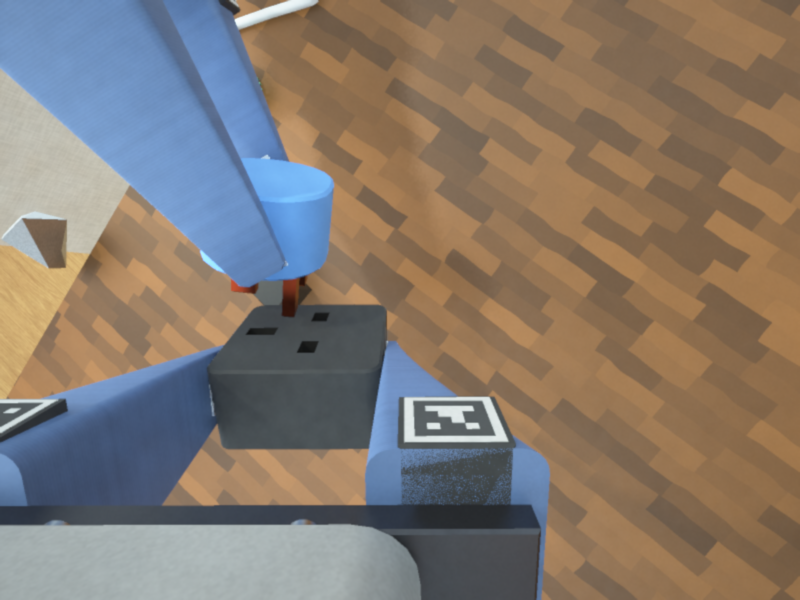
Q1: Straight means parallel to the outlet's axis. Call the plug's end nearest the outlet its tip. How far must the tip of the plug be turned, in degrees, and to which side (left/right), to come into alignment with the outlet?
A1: 7 degrees, right
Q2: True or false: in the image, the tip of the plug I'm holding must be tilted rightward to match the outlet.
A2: True
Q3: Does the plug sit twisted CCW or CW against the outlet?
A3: It sits twisted 3° CCW.
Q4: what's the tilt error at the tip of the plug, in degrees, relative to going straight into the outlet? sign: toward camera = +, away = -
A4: -9°
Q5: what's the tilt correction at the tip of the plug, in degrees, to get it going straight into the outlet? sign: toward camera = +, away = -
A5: +9°
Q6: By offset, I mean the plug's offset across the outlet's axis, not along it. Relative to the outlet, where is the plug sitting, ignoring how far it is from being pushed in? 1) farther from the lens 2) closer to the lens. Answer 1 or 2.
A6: 1
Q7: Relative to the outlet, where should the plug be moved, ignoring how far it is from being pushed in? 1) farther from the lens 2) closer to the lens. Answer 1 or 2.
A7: 2
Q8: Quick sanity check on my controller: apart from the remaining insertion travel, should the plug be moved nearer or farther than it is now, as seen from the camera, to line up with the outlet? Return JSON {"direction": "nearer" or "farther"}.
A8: {"direction": "nearer"}
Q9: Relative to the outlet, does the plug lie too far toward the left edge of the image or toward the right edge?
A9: It lies too far toward the left edge.
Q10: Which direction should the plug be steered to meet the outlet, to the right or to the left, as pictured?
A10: It should be steered to the right.
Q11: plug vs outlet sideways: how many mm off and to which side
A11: 4.2 mm, left
